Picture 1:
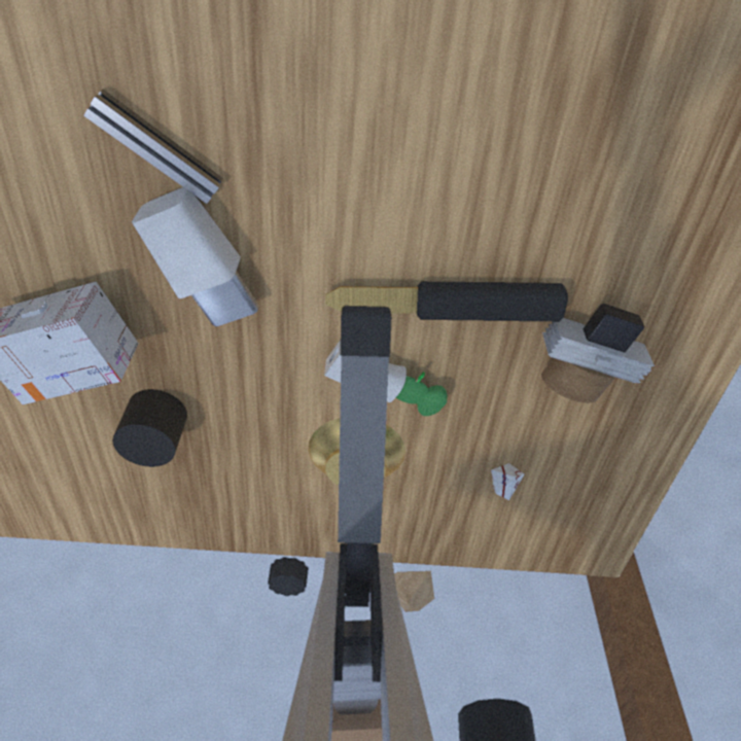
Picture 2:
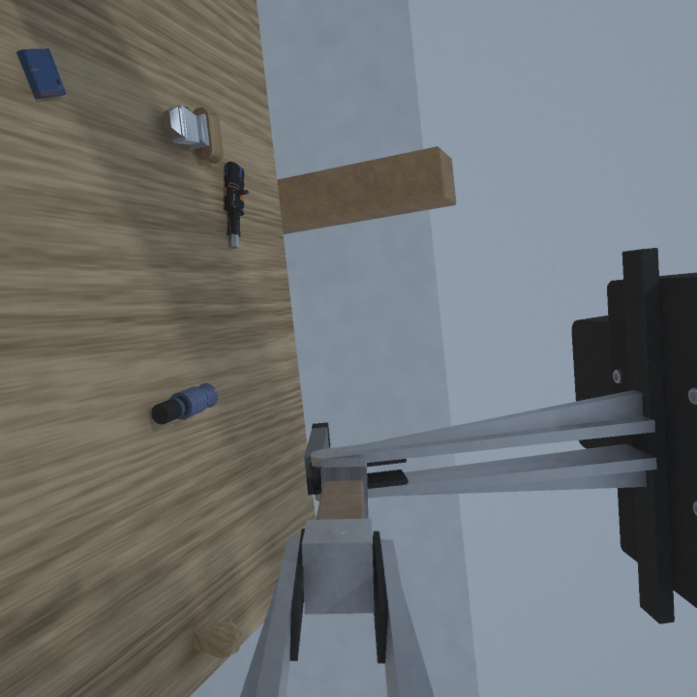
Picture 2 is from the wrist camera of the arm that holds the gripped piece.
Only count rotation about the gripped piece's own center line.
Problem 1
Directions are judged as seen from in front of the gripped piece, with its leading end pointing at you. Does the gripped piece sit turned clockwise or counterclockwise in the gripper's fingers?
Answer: clockwise
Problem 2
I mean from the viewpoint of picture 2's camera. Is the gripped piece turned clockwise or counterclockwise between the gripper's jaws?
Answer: counterclockwise
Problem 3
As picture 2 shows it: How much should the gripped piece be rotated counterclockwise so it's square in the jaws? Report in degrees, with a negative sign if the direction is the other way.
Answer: -4
